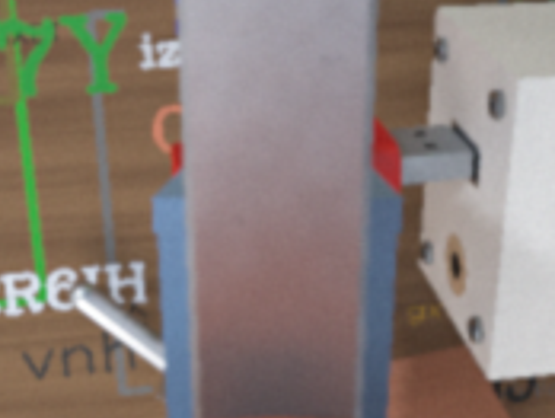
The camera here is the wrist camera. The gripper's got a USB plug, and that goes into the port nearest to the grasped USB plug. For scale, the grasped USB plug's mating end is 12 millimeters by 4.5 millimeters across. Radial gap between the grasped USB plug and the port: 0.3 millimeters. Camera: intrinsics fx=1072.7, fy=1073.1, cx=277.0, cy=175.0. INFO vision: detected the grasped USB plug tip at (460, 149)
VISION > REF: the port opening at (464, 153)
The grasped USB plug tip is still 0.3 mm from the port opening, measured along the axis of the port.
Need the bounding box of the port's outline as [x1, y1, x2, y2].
[451, 123, 480, 184]
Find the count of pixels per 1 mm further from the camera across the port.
2.1
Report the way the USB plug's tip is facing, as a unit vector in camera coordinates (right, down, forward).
[0.98, -0.10, 0.17]
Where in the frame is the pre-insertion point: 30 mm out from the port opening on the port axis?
(274, 165)
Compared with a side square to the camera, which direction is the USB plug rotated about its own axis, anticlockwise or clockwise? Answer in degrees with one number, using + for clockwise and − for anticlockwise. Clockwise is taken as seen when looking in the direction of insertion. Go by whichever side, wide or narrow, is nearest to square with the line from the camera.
+24
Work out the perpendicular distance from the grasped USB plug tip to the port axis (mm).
1
